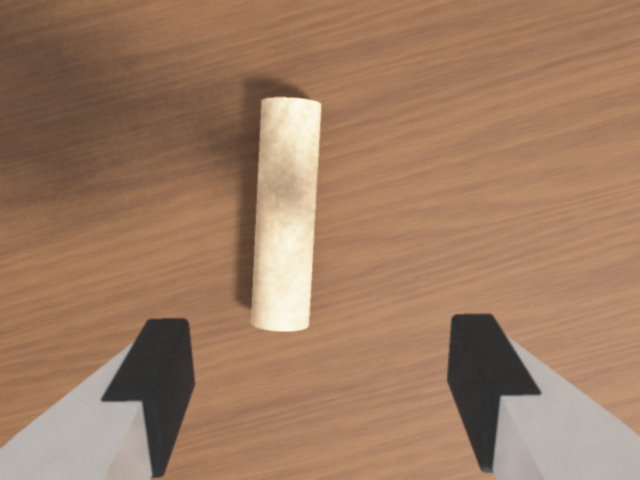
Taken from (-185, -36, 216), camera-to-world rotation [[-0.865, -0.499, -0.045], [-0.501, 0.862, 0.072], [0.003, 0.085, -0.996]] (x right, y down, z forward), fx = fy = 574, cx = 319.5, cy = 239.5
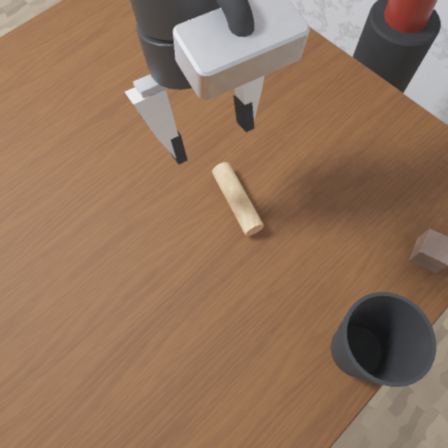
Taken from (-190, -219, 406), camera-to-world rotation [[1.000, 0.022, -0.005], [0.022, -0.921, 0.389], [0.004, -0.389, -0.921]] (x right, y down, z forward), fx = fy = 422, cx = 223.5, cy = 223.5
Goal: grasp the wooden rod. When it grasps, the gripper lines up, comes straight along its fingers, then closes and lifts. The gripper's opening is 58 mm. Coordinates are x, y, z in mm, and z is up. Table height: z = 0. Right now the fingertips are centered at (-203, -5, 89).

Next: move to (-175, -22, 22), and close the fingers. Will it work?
No.

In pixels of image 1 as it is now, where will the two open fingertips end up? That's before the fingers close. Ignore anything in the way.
(188, 213) and (360, 210)
